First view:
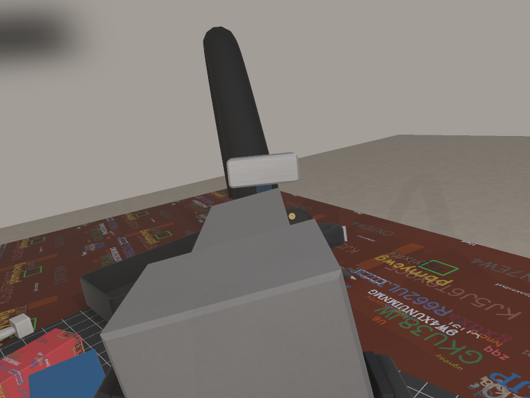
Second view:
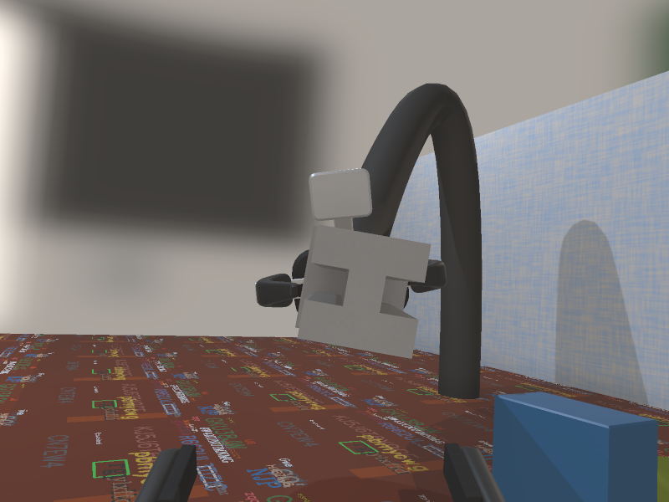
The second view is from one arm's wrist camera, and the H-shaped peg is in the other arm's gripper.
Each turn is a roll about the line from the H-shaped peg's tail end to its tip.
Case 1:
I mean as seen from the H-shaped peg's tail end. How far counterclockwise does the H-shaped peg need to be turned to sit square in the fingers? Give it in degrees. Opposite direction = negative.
-16
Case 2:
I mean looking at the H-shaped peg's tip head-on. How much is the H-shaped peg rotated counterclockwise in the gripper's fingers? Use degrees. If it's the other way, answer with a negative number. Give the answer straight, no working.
-16
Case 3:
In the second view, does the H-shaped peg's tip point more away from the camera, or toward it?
Toward
